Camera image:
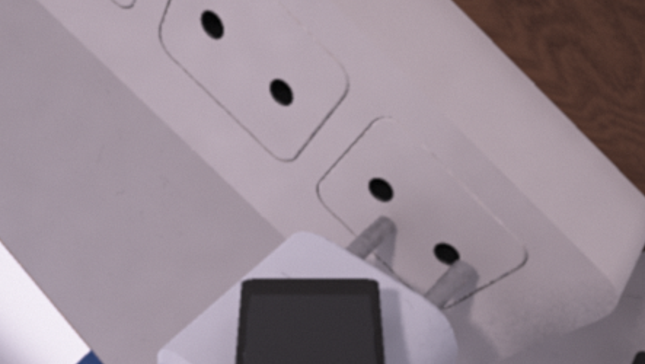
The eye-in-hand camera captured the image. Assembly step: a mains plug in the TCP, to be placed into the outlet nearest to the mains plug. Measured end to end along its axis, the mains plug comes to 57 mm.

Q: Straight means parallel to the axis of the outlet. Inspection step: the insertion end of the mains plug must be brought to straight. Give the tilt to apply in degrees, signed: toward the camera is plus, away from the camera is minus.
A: -5°

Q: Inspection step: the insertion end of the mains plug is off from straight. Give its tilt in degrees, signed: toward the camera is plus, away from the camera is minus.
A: 5°

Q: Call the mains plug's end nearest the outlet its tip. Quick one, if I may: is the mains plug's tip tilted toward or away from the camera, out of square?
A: Toward

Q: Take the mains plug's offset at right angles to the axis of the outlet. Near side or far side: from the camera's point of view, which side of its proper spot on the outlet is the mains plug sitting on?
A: Far side

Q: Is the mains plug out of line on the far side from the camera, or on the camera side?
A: On the far side from the camera, 1.6 mm.

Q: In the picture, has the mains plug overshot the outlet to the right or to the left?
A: It has overshot to the right.

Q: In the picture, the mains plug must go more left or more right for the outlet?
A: More left

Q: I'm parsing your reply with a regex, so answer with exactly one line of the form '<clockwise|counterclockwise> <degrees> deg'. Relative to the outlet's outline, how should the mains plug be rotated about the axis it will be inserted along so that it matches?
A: clockwise 29 deg

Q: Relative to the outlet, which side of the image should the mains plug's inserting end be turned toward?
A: Left

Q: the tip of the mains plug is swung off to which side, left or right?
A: right
